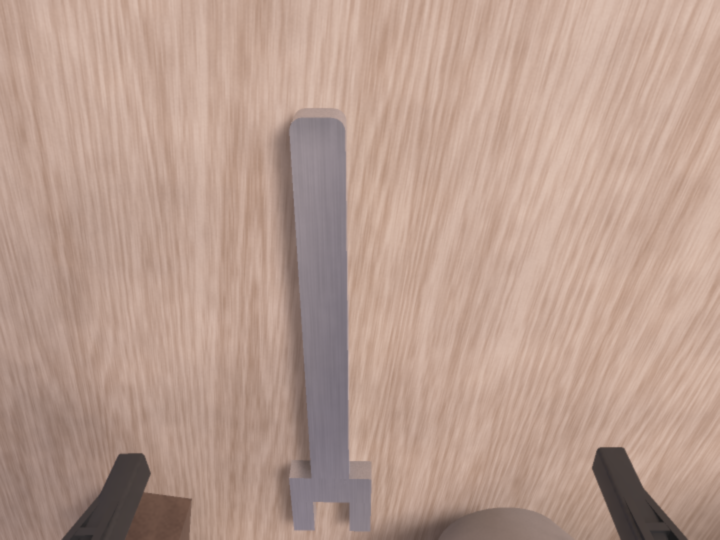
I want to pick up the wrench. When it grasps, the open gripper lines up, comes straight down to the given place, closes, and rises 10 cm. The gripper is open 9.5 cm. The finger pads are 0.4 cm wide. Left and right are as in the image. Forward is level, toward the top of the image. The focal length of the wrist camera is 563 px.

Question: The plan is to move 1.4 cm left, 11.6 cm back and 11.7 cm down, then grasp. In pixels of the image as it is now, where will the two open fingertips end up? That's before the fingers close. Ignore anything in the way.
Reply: [245, 427] and [435, 424]

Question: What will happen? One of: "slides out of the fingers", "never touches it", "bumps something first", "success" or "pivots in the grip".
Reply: success

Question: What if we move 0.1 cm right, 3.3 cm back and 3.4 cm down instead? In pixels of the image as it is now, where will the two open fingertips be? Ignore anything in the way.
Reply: [212, 443] and [534, 439]

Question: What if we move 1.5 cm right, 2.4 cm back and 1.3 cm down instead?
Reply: [239, 482] and [613, 478]
